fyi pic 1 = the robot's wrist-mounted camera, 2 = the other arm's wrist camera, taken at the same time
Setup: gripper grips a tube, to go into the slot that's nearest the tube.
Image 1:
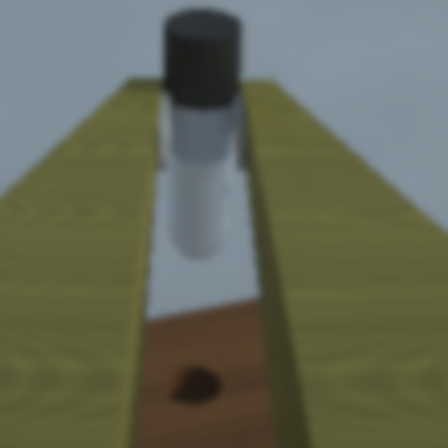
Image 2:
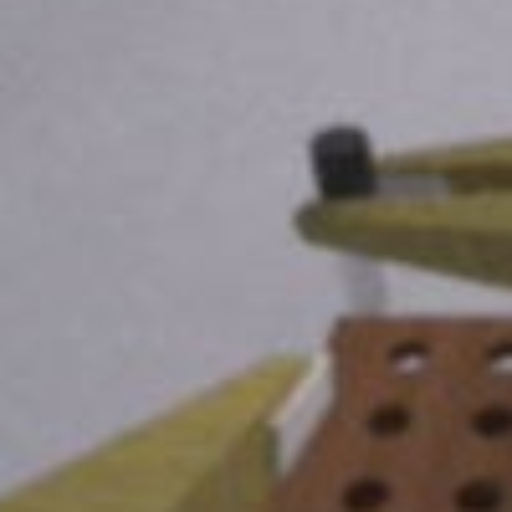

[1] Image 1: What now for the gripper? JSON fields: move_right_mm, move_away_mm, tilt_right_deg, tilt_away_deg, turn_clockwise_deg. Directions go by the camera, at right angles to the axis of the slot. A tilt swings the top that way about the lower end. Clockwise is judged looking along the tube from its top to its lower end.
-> {"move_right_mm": -0.4, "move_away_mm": -0.1, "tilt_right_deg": 0, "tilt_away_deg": 0, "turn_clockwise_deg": 0}
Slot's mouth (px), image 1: (192, 385)
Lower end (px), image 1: (197, 254)
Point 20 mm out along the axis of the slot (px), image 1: (194, 288)
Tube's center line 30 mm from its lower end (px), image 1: (202, 71)
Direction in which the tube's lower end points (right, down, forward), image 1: [-0.02, 0.93, 0.37]
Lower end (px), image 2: (369, 312)
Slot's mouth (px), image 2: (388, 420)
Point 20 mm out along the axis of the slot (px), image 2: (374, 340)
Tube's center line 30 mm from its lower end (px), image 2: (344, 174)
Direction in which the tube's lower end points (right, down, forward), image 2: [0.05, 0.83, 0.56]
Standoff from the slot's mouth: 26.4 mm
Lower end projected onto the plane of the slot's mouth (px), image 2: (389, 419)
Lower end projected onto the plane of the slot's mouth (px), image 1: (195, 384)
